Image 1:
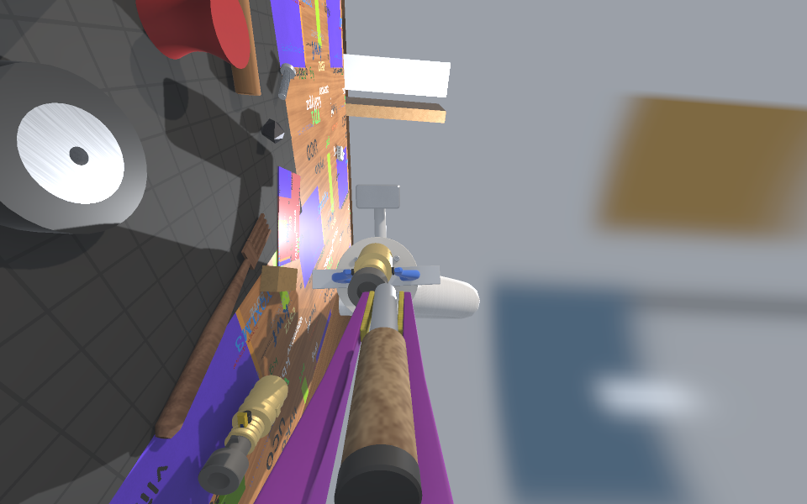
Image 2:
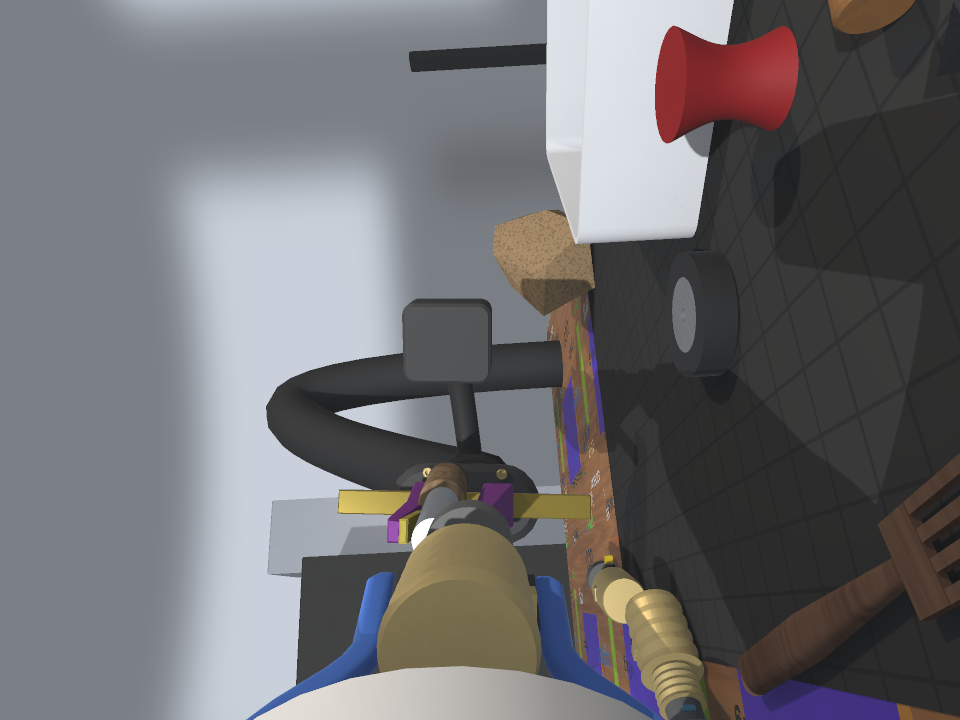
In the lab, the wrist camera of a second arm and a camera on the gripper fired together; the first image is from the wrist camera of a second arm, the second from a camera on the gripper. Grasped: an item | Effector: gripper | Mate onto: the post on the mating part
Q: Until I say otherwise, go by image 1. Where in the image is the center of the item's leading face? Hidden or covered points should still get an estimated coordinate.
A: (367, 291)

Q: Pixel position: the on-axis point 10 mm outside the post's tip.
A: (385, 286)

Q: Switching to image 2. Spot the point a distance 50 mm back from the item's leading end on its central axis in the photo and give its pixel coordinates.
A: (462, 612)

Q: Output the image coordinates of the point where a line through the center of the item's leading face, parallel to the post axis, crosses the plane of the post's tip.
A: (469, 540)

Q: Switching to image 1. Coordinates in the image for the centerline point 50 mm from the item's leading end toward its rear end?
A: (374, 265)

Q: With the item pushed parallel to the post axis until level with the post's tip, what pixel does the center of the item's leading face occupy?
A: (367, 293)

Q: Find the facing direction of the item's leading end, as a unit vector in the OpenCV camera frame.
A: [0.03, 0.25, -0.97]

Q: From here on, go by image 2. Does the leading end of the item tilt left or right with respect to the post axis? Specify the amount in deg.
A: Right, 1 deg

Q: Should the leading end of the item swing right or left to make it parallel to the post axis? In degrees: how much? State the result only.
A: Left, 1 deg

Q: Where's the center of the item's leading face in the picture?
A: (469, 542)

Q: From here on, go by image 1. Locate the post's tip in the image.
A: (385, 293)

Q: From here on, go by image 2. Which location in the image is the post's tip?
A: (433, 540)

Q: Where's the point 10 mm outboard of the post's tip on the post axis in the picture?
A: (430, 550)

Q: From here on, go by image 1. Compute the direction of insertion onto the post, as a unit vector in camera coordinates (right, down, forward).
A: [0.06, 0.25, -0.97]
